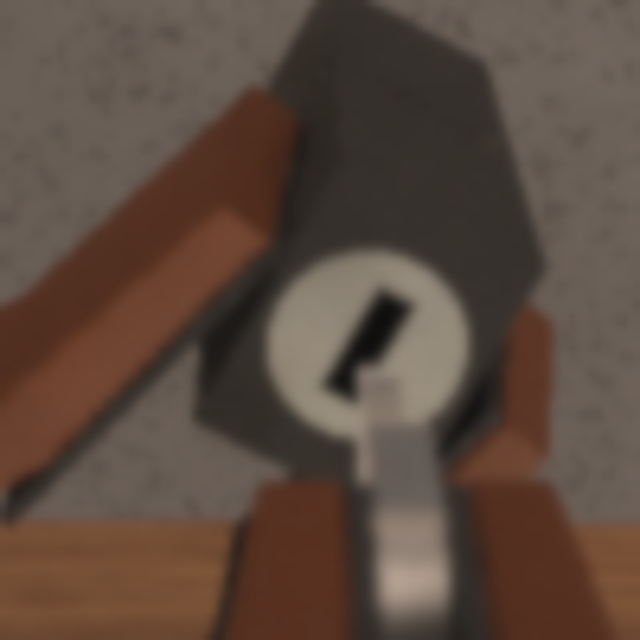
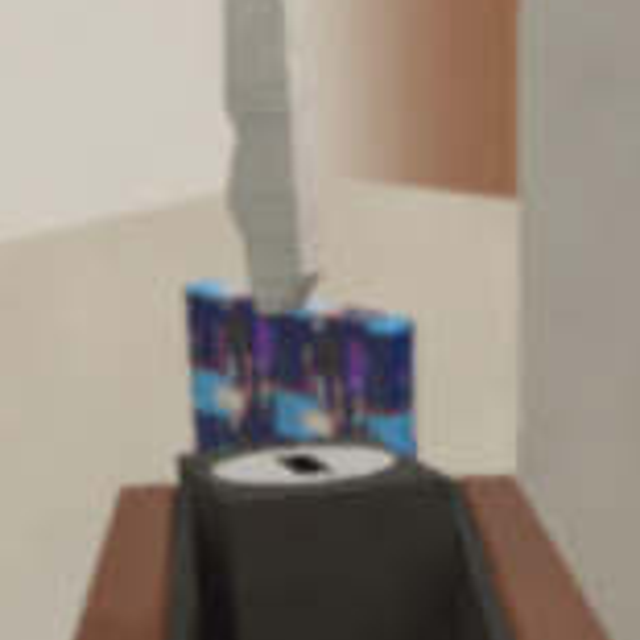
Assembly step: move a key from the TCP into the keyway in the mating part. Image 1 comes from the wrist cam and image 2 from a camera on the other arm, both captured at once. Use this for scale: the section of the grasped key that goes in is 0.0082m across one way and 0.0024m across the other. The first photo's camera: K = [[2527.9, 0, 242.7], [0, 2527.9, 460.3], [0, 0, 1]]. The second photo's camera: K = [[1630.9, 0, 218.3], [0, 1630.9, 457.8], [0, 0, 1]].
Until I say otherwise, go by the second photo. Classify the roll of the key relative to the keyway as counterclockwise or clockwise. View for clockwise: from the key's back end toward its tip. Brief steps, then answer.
Across its tip, its midline runs from (268, 313) to (291, 309)
Matched to the keyway, that would run from (264, 312) to (294, 310)
So it's rolled about 29° counterclockwise
Answer: counterclockwise
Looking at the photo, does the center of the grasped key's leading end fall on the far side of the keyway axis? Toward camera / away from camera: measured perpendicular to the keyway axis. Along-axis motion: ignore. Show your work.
The second photo: tip at (279, 311), keyway at (303, 464)
The first photo: tip at (375, 385), keyway at (367, 346)
Let g be the gap along the axis, d the offset away from the second photo's camera, and s the offset to the right in the second photo
s ≈ -1.0 mm
In the second photo it looks 12.0 mm out along the axis: 0.98 g + 0.18 d = 12.0
In the first photo it looks 0.3 mm across the axis (right is positive): 0.73 d + 0.68 s = 0.3
Solving: g = 12.0 mm, d = 1.3 mm
Answer: yes
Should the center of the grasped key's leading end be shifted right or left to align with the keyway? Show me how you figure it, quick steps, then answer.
Tip at (279, 311), keyway at (303, 464)
Gap along the axis ≈ 12.0 mm
Pushed straight in, it lands at (290, 462)
Its miss has a component of 13.3 px left
Scale that way ≈ 12.76 px/mm
Offset = 13.3 / 12.76 = 1.0 mm
Answer: right
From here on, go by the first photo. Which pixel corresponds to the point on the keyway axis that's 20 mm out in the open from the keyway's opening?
(377, 456)
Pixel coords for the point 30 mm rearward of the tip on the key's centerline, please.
(395, 582)
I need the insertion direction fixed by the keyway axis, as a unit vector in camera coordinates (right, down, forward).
[0.01, -0.39, 0.92]
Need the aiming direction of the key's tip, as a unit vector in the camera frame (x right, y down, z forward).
[0.01, -0.39, 0.92]
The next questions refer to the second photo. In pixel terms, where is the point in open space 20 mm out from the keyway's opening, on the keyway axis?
(286, 206)
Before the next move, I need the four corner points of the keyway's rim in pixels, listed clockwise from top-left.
(271, 457), (309, 453), (337, 472), (298, 476)
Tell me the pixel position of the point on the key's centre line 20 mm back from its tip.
(261, 47)
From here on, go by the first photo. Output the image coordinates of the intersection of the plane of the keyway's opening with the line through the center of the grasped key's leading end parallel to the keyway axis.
(369, 324)
